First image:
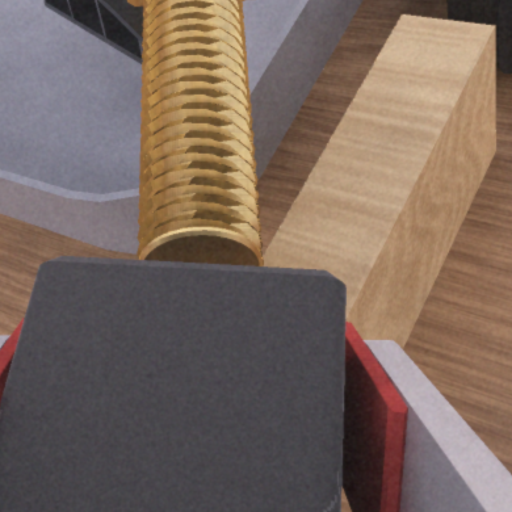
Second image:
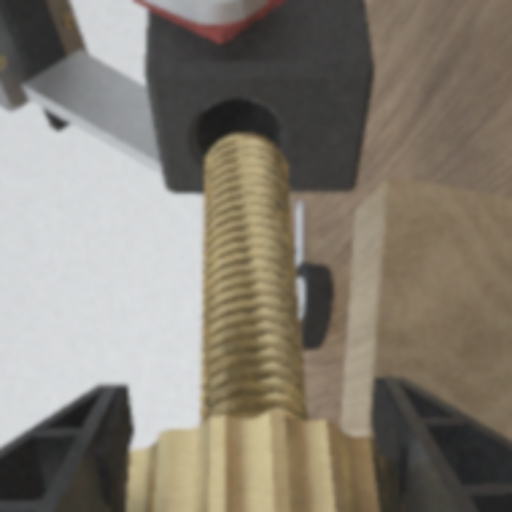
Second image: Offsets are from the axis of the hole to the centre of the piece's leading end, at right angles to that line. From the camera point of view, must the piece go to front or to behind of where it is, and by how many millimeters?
To behind, 2.5 mm

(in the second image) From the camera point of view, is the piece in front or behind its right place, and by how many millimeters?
In front, 2.5 mm

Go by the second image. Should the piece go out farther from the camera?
Yes

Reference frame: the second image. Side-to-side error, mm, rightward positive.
1.4 mm

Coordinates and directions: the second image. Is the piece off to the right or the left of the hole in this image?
The right

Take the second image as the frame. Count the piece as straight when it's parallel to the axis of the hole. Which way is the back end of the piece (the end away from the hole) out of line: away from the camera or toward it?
Toward it
